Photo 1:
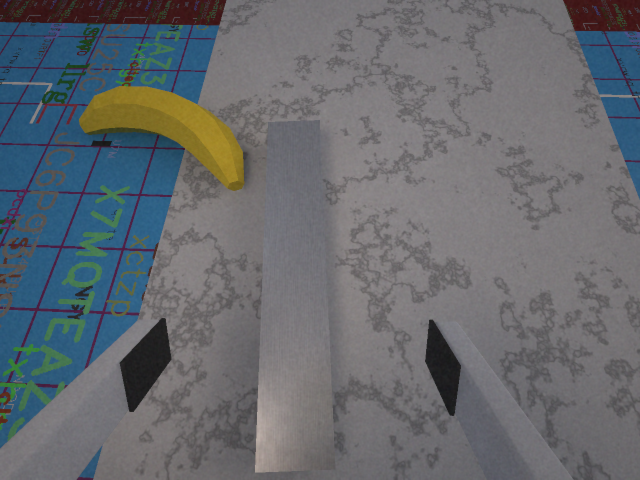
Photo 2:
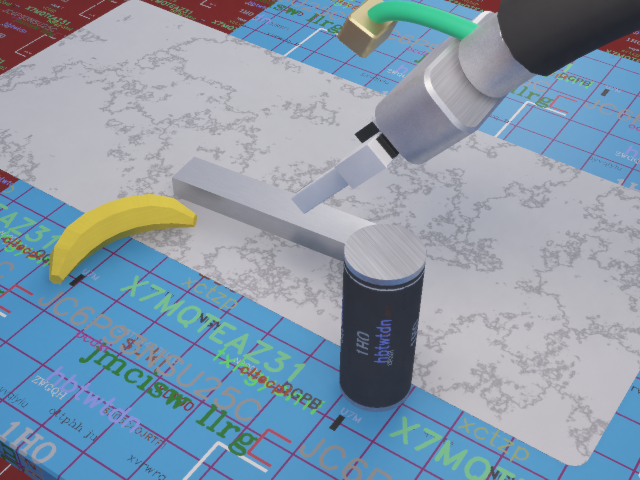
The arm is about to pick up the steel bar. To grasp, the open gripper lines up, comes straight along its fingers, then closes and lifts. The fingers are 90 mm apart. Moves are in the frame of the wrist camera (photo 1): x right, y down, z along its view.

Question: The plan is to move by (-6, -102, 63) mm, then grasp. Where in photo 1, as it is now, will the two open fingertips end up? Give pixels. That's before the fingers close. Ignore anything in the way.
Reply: (211, 115) and (378, 114)

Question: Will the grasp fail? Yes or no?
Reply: Yes
